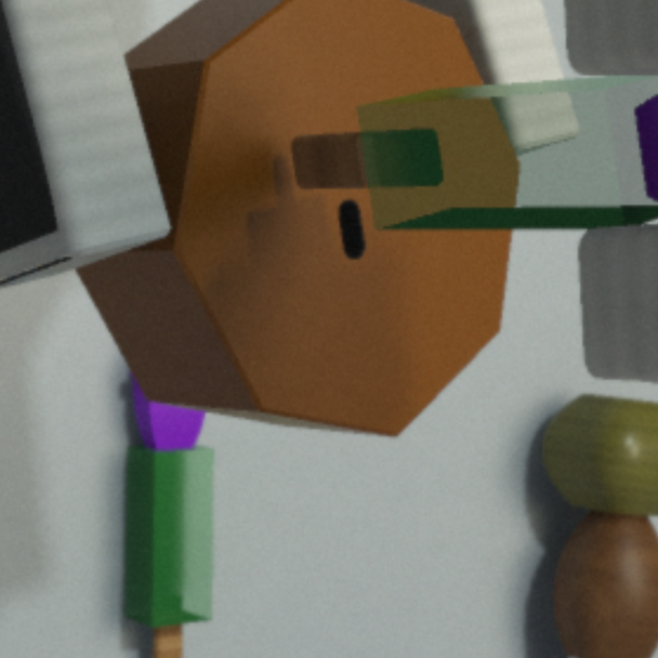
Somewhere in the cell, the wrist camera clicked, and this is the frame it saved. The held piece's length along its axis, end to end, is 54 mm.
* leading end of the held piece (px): [301, 162]
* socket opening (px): [351, 229]
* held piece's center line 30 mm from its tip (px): [583, 151]
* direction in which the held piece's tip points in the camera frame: [-0.68, 0.07, 0.73]
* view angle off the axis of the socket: 42 degrees
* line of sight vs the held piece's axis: 42 degrees
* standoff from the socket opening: 3 mm
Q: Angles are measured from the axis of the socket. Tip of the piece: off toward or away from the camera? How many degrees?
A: Toward, 2°
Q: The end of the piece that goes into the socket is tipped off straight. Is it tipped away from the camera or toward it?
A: toward
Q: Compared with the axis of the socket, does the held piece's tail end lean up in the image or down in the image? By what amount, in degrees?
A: down, 1 degree
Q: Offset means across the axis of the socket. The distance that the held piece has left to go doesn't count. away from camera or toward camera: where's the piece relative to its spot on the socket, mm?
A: toward camera, 8 mm
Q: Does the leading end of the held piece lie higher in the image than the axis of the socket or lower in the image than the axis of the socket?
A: higher
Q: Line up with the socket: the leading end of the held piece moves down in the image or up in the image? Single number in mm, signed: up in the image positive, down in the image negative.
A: -6
